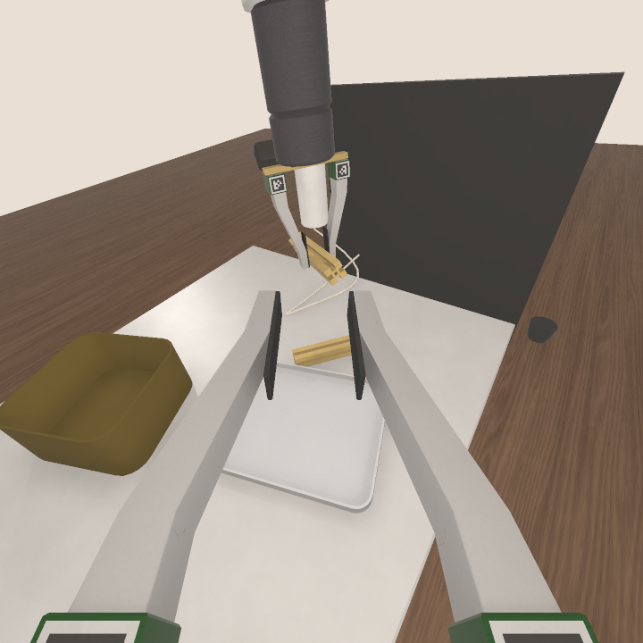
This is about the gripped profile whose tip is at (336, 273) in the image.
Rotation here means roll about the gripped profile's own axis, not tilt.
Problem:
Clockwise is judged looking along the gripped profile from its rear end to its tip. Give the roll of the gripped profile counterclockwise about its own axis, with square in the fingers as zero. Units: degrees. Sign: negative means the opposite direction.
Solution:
-22
